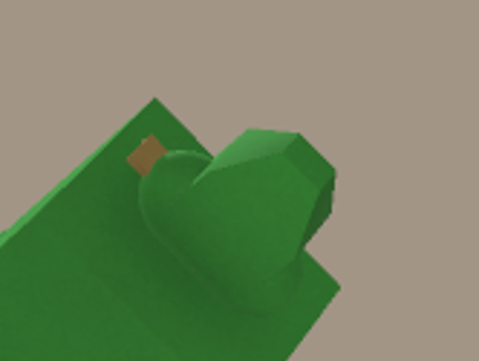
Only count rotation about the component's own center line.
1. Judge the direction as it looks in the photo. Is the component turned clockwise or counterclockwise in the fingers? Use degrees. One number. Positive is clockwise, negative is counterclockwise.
24
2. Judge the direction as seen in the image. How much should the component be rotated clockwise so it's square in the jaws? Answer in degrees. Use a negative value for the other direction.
-24
